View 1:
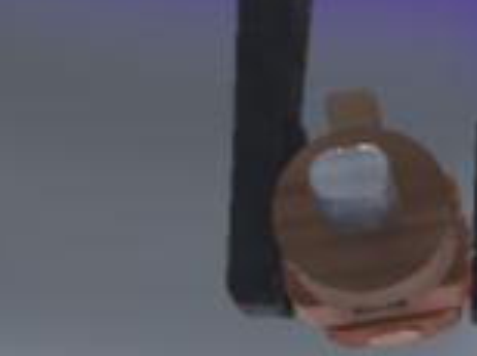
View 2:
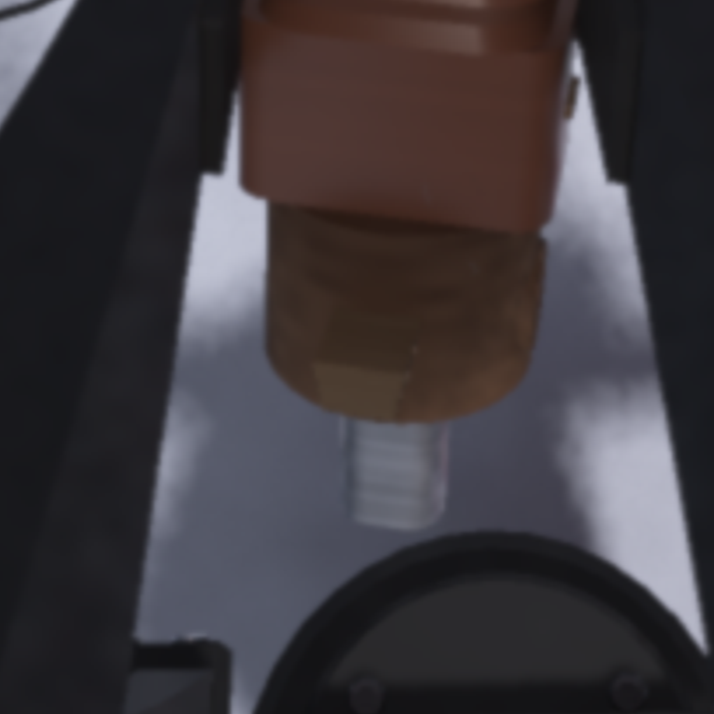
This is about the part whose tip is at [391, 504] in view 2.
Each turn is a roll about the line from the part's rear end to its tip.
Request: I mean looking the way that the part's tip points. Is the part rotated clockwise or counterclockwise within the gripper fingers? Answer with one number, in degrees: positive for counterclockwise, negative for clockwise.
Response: -11
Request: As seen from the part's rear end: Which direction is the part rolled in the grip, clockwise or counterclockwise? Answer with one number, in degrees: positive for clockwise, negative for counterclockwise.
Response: 11
